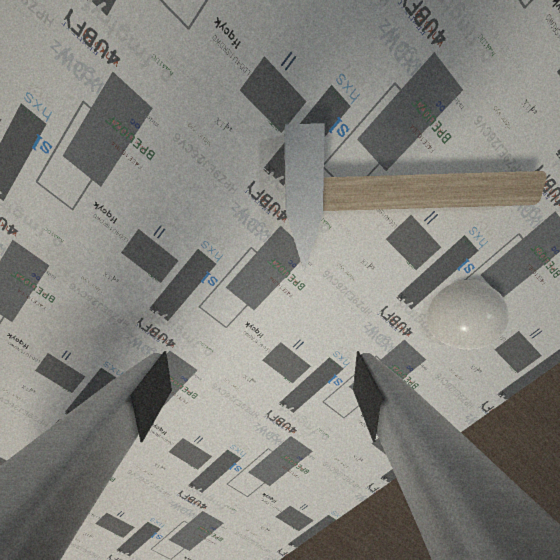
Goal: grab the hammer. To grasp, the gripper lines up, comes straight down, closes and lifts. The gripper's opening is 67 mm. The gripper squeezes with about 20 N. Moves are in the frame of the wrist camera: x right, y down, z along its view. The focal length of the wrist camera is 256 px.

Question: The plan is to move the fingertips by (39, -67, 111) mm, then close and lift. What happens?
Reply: The fingers miss it, and close on air.

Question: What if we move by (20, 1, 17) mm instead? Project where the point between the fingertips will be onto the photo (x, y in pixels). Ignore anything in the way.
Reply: (311, 359)

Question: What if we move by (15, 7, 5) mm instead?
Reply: (303, 383)

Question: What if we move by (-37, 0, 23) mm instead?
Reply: (183, 352)

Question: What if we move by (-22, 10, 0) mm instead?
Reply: (202, 398)
